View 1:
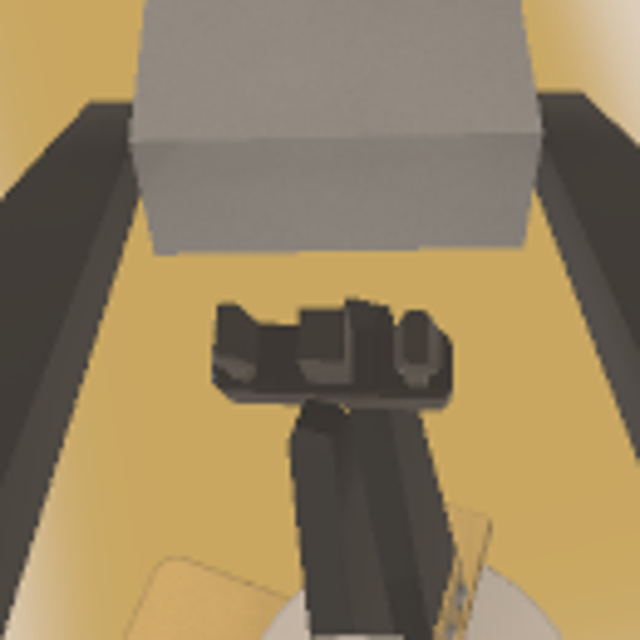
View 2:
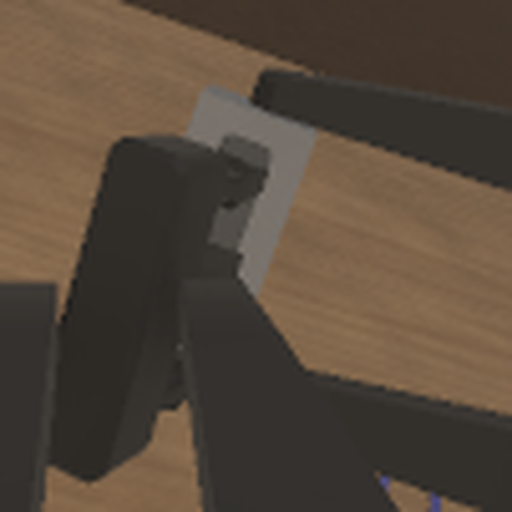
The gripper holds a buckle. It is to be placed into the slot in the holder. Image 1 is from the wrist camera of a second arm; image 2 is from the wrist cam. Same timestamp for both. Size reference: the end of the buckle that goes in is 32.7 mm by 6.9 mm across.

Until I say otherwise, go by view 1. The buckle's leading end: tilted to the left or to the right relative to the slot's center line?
Left
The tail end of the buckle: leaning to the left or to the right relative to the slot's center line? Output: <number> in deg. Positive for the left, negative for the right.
-3
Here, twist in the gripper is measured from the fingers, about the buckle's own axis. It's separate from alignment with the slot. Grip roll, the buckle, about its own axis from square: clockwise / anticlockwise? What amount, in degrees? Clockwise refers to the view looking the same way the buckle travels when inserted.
19° clockwise
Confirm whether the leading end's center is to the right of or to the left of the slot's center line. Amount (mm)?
3.2 mm left
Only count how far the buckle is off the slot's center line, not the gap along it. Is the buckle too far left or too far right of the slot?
left
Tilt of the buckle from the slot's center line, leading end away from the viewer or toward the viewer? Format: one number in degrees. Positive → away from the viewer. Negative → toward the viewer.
-15
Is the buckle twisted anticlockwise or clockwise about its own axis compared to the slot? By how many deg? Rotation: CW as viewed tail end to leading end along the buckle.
4° anticlockwise
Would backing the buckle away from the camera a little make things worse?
No
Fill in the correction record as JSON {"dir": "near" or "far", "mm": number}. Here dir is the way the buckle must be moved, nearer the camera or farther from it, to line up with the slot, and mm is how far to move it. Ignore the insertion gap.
{"dir": "far", "mm": 1.9}
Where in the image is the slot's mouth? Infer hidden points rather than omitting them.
(340, 177)
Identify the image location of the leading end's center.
(321, 333)
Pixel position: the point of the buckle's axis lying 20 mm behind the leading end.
(330, 358)
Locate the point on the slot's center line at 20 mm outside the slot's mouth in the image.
(342, 261)
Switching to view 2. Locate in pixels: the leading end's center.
(213, 268)
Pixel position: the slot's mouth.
(212, 241)
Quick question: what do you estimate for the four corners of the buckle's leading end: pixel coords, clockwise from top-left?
(221, 152), (269, 170), (206, 386), (159, 365)
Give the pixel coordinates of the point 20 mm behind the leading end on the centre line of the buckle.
(156, 290)
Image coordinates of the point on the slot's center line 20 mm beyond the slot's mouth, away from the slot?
(202, 264)
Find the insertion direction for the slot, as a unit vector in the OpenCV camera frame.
[0.17, 0.05, 0.98]
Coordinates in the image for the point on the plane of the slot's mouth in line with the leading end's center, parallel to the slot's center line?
(231, 226)
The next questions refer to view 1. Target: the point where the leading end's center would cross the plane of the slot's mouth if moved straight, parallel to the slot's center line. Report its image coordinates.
(313, 192)
